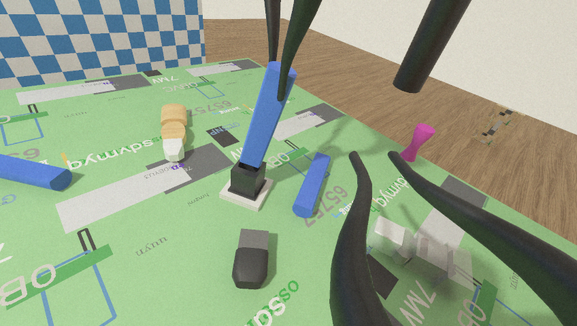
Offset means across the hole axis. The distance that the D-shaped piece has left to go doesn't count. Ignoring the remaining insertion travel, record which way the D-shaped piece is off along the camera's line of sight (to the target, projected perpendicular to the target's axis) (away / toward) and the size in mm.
Toward, 3.0 mm

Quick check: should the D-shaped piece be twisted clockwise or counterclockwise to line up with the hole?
clockwise

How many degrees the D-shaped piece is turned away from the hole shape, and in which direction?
12° counterclockwise

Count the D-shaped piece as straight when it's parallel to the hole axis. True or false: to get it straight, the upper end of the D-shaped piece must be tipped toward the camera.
False

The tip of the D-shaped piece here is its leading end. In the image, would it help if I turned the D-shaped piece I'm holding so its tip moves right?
Yes
